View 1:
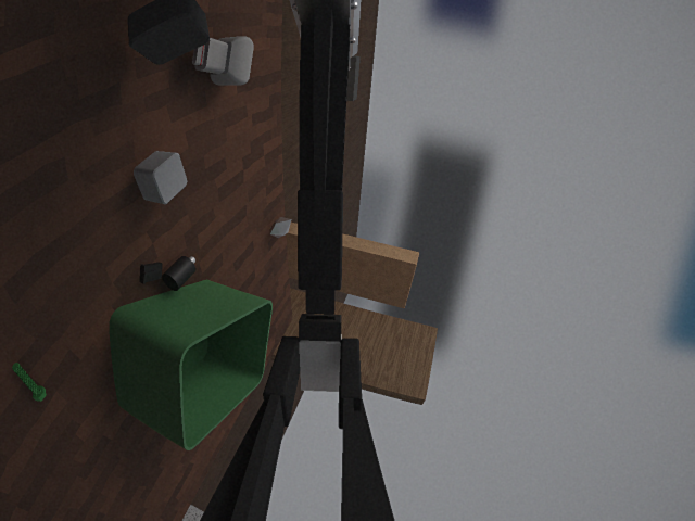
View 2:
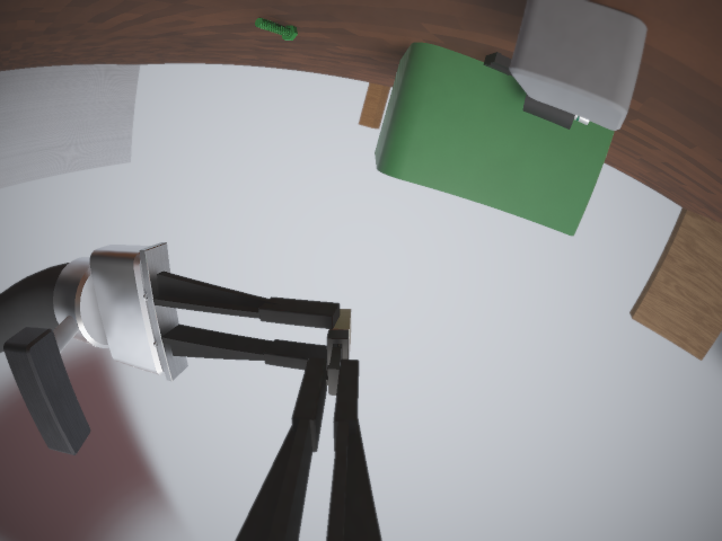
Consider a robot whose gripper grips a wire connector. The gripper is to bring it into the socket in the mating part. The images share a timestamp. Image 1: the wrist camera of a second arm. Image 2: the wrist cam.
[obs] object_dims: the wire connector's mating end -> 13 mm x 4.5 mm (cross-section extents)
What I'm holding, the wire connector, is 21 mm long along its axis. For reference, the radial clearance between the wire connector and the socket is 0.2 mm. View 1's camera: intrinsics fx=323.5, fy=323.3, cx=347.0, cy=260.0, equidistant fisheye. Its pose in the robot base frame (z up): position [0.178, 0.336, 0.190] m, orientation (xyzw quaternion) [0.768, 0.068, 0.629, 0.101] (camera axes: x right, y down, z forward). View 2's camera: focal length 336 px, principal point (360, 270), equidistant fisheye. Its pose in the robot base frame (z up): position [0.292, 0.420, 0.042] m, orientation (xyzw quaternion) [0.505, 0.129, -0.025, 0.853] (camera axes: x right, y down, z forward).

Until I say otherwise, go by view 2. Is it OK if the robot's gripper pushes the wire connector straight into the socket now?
Yes. It's lined up and straight, so slide it straight in.

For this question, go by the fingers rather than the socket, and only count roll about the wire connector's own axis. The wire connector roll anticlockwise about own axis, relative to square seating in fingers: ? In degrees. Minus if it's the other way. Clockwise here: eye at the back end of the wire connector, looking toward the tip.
0

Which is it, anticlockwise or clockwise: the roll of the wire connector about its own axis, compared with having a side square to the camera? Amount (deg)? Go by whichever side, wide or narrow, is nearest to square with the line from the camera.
anticlockwise, 7°
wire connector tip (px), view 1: (320, 312)
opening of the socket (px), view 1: (320, 317)
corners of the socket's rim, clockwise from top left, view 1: (306, 315), (335, 316), (334, 319), (305, 319)
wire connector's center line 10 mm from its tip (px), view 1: (320, 291)
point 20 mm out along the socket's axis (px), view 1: (320, 275)
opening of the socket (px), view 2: (337, 355)
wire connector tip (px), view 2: (337, 357)
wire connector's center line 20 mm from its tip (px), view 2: (334, 381)
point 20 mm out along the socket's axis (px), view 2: (334, 377)
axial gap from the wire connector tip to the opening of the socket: 2.6 mm
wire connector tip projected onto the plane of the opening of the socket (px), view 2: (337, 355)
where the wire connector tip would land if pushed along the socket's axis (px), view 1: (320, 317)
